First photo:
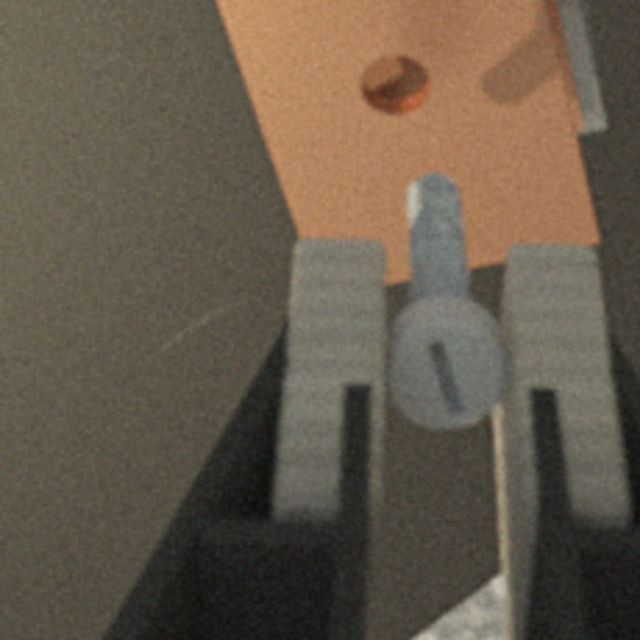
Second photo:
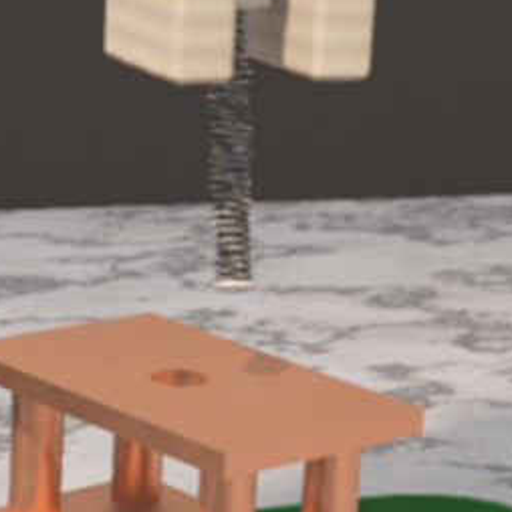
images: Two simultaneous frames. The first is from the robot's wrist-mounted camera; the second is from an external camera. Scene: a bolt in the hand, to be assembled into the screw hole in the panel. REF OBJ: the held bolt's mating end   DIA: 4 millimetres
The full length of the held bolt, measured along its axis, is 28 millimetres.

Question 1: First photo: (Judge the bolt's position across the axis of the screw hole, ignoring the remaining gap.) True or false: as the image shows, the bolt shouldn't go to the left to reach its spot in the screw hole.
False

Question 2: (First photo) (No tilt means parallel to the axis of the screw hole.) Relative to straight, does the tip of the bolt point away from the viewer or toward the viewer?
away

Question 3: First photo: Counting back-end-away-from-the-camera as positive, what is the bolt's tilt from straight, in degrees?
-12 degrees

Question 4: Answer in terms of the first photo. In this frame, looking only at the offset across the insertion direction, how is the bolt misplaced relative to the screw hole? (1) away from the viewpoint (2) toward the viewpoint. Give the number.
1

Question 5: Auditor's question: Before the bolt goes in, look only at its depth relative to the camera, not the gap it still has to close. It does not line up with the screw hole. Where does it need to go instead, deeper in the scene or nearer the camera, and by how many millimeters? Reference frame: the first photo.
Nearer the camera, 4 mm
